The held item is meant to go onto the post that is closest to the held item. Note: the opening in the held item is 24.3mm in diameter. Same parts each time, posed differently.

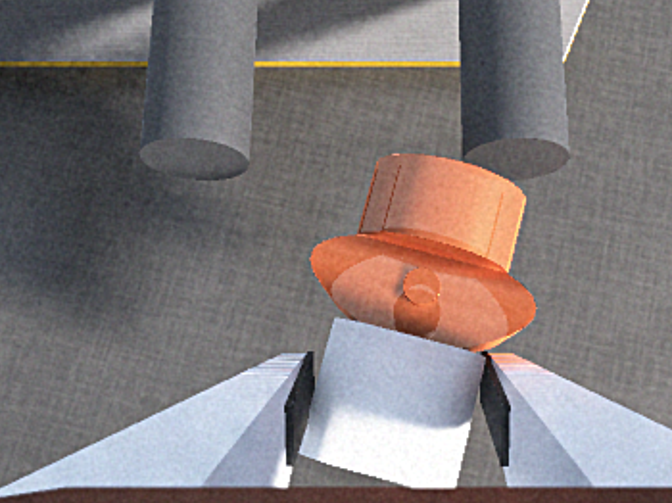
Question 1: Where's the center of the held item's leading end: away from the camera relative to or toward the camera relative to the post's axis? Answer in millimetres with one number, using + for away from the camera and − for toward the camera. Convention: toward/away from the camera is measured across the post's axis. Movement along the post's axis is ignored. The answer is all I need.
-2.1
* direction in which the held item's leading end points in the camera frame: [0.25, -0.96, 0.15]

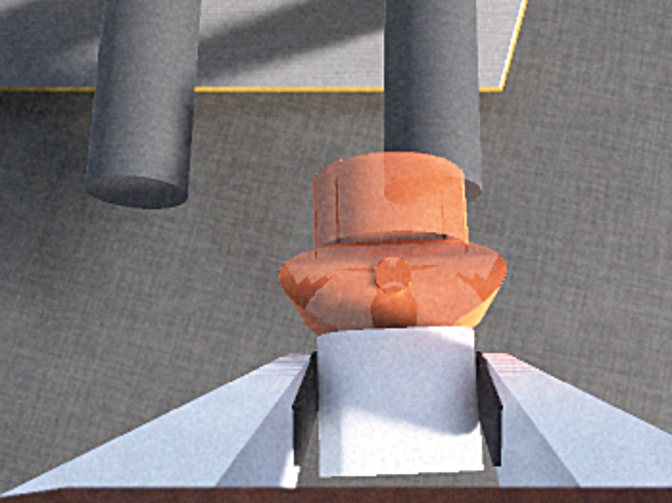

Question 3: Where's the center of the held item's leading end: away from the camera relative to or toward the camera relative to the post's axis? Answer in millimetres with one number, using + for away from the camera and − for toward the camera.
-12.7
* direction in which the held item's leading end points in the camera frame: [-0.04, -0.97, 0.24]

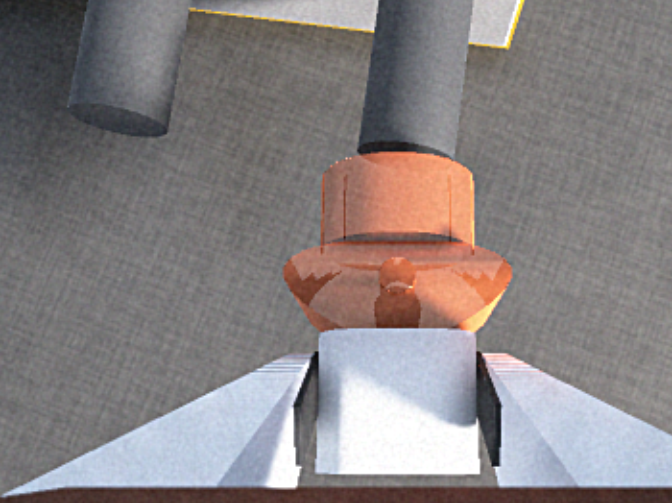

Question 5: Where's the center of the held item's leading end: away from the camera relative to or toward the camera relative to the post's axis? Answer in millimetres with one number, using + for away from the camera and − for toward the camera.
-13.6
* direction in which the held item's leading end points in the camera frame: [0.00, -0.97, 0.23]

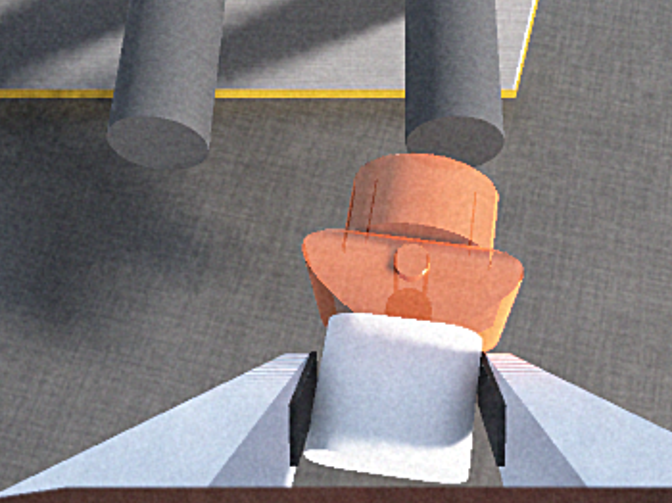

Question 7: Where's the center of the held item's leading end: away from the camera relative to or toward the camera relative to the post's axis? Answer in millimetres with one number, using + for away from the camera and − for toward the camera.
-0.5
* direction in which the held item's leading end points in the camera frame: [0.14, -0.91, 0.38]

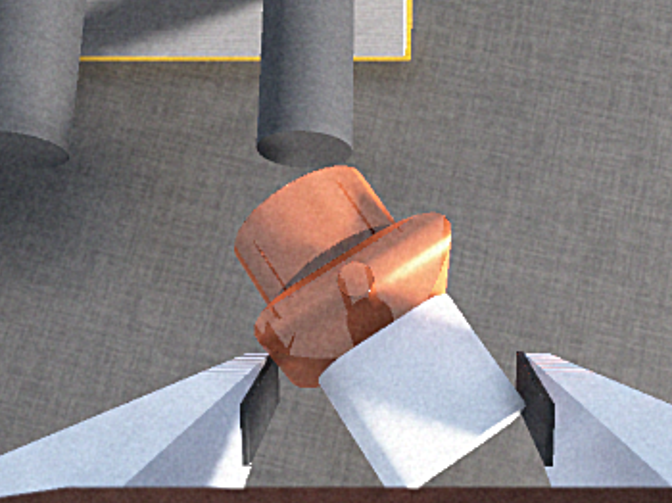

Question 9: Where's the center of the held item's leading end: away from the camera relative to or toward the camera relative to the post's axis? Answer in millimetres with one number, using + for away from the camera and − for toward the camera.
-11.2
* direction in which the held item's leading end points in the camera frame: [-0.55, -0.78, 0.28]

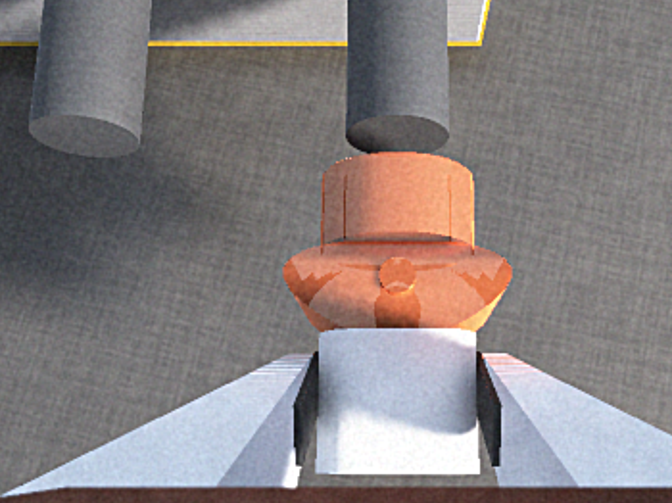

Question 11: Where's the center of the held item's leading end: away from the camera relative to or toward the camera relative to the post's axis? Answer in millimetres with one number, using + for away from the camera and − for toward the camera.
0.0
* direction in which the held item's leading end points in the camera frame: [0.00, -0.97, 0.23]

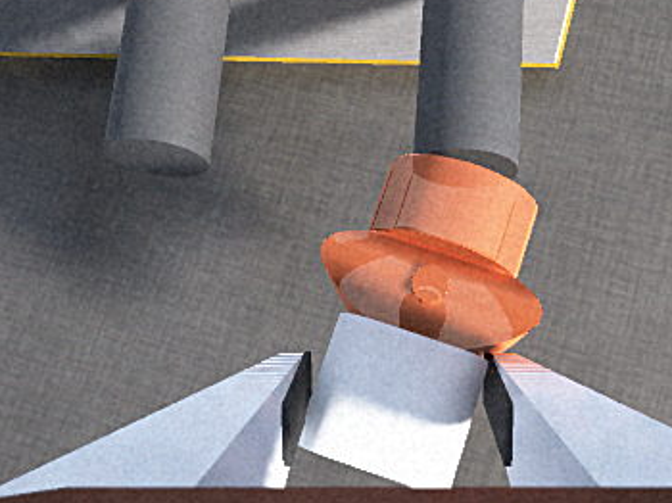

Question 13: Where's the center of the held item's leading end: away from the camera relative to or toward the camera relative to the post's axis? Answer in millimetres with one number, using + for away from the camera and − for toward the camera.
0.0
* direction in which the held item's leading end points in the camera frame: [0.32, -0.93, 0.18]
